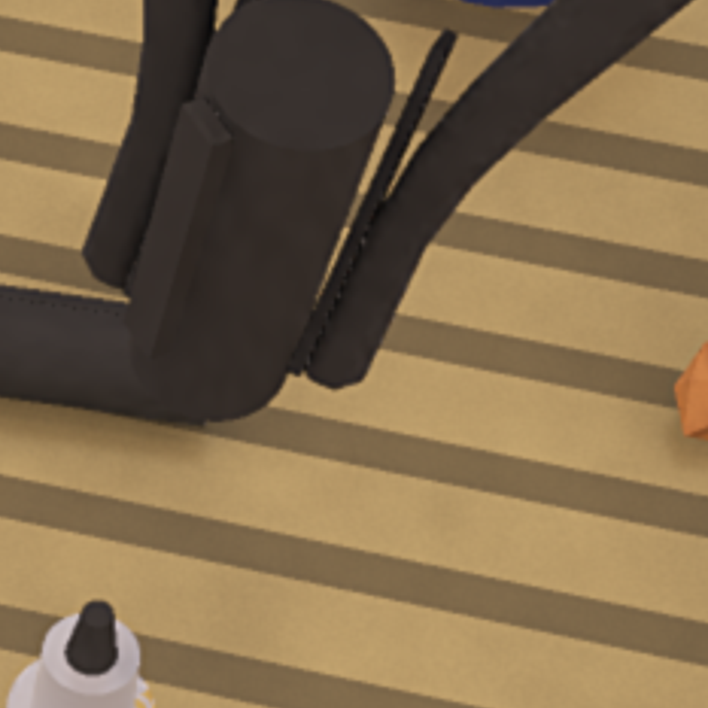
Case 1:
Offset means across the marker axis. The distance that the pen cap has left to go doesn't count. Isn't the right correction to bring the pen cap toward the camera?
No

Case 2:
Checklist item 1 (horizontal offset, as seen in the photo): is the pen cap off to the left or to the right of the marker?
Right

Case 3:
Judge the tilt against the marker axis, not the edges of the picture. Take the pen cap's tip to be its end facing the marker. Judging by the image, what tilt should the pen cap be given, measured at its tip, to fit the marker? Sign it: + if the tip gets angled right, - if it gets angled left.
4°

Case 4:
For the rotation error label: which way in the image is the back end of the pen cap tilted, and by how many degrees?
Right, 4°

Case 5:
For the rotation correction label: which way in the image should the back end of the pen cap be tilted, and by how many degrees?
Left, 4°

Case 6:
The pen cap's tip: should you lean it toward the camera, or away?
toward

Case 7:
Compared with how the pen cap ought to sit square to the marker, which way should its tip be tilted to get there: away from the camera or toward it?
Toward it
